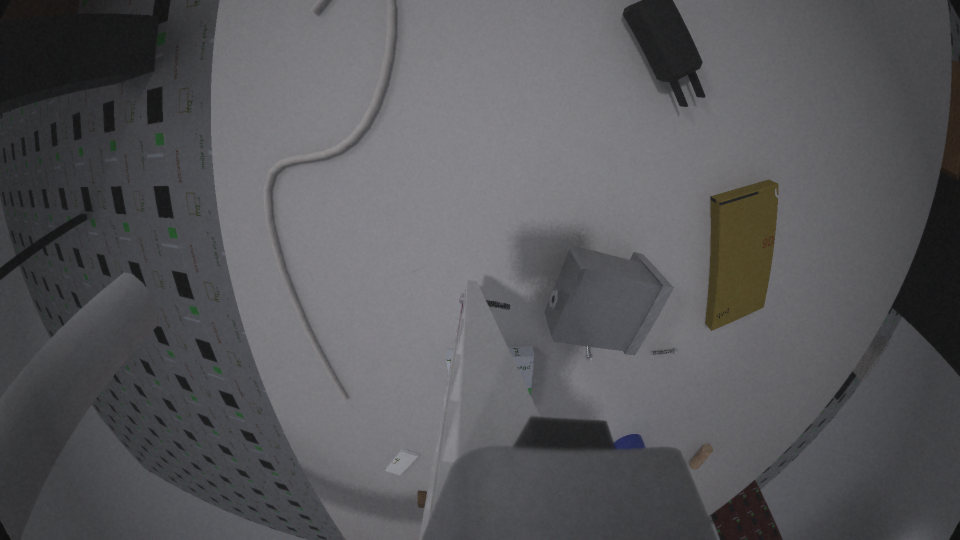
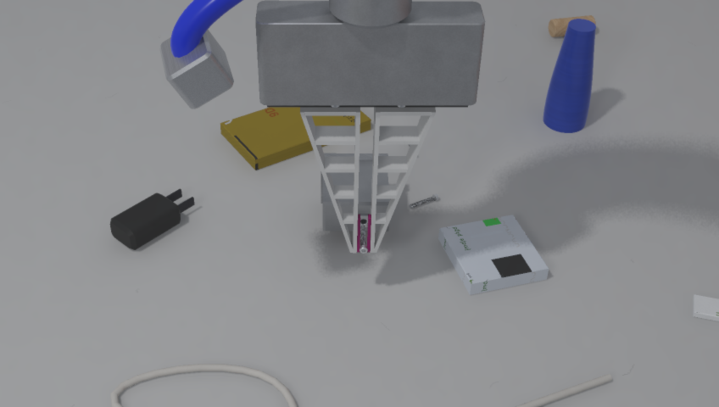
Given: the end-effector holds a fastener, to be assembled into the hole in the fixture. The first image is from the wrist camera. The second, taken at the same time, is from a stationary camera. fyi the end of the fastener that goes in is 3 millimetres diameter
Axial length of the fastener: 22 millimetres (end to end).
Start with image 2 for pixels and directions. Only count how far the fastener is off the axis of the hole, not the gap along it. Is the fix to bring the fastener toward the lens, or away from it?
Away from the lens, 17 mm.
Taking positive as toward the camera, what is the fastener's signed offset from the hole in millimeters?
+17 mm
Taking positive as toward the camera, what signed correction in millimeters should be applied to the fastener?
-17 mm
